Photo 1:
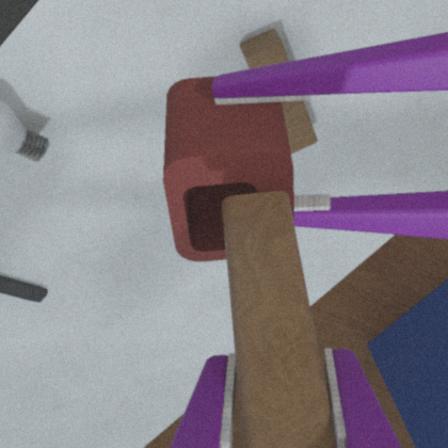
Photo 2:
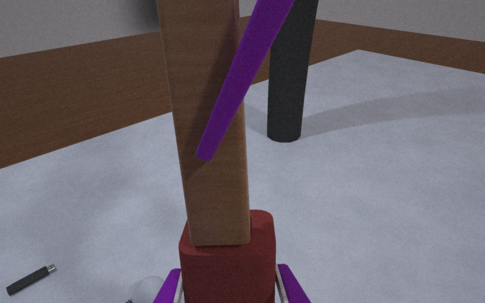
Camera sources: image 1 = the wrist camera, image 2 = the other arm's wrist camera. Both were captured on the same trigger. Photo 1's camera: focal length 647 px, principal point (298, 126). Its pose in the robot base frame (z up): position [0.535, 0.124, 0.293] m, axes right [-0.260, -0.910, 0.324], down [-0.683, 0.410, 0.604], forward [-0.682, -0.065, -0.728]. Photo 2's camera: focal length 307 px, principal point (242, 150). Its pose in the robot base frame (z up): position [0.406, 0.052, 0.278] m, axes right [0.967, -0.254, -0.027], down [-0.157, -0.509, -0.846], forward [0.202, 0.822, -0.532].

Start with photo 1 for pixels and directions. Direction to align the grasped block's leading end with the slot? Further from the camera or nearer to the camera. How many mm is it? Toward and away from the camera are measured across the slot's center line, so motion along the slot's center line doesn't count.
further, 0.3 mm
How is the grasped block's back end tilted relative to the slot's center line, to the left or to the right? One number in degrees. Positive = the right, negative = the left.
1
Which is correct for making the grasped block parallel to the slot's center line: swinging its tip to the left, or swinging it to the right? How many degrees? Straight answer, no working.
right, 1°
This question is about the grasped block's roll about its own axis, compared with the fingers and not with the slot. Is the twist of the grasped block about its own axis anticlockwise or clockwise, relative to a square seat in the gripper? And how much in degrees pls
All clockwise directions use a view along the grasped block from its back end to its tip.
0°
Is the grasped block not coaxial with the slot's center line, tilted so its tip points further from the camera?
no
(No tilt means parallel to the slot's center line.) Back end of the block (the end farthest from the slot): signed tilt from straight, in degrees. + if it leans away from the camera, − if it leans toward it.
2°
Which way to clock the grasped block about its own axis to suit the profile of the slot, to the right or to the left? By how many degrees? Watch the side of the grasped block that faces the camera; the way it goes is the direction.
0°
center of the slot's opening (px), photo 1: (222, 218)
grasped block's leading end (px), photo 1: (256, 223)
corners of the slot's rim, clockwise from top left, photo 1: (181, 187), (256, 180), (259, 246), (191, 253)
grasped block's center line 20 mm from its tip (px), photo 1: (266, 294)
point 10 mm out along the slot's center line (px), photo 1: (224, 250)
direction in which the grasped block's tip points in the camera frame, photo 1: [-0.15, -0.65, 0.74]
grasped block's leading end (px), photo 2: (221, 231)
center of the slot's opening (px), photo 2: (222, 225)
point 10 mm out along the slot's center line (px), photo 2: (221, 204)
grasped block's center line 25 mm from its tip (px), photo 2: (216, 171)
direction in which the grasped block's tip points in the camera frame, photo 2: [0.05, 0.93, 0.37]
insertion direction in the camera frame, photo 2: [0.02, 0.94, 0.35]
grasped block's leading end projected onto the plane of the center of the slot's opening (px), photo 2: (222, 238)
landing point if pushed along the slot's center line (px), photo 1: (255, 214)
